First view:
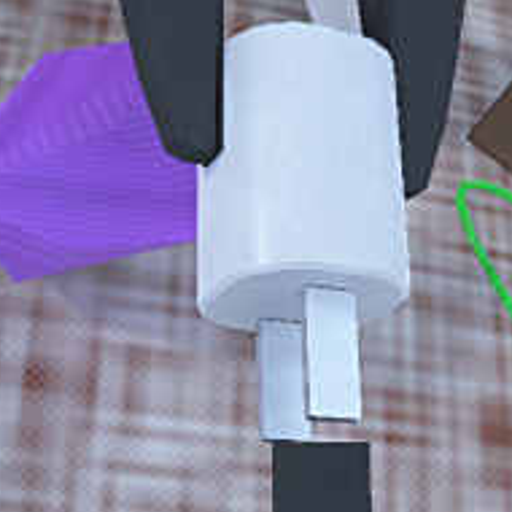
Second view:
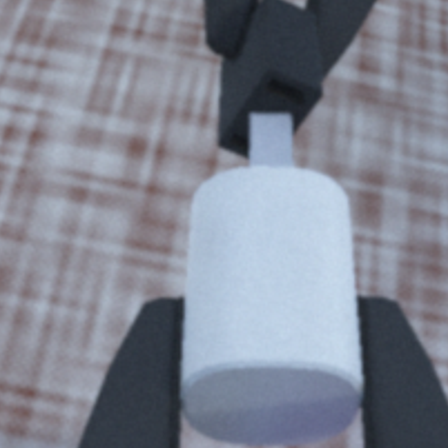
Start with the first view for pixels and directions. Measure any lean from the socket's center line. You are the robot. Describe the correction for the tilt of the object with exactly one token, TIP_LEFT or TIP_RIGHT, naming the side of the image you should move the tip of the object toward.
TIP_LEFT

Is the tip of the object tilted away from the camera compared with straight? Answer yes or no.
no

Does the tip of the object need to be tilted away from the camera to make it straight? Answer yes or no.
yes

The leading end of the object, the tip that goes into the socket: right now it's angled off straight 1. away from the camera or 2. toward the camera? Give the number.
2

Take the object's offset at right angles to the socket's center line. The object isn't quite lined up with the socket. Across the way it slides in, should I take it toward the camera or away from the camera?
toward

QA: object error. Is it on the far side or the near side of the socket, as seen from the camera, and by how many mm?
Far side, 2.8 mm

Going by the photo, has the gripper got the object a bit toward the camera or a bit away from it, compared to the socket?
A bit away from the camera, 2.8 mm.

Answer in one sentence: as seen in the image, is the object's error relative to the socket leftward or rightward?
Its error is leftward.

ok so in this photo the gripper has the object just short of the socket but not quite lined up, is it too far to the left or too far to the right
too far to the left

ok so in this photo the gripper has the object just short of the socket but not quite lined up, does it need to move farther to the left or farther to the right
farther to the right
